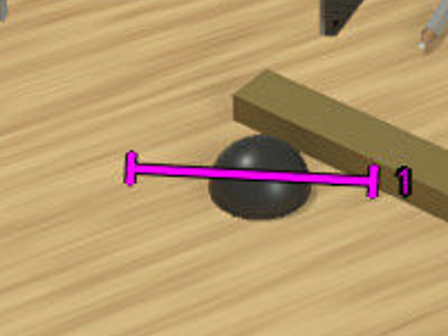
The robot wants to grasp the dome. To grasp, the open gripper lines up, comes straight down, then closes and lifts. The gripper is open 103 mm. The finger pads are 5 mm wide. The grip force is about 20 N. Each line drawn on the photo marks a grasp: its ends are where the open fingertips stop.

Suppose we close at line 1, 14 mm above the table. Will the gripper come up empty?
Yes.
